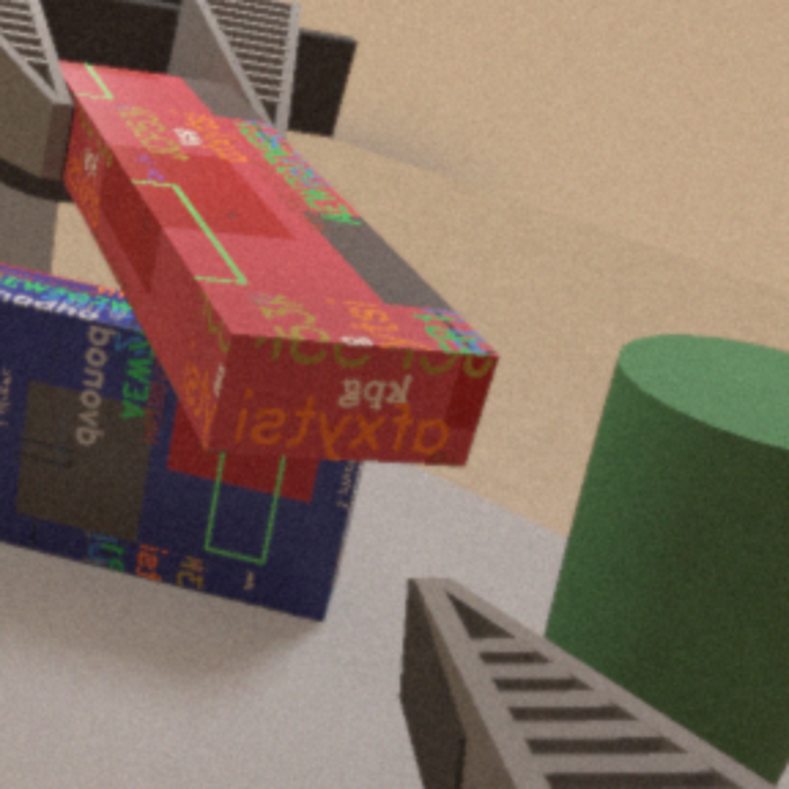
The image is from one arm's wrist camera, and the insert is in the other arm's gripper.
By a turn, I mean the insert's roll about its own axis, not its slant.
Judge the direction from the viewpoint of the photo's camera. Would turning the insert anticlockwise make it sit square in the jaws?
no
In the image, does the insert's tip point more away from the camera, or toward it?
toward
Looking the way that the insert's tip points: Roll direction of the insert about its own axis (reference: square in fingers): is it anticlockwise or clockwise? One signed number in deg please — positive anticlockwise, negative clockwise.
-1.6
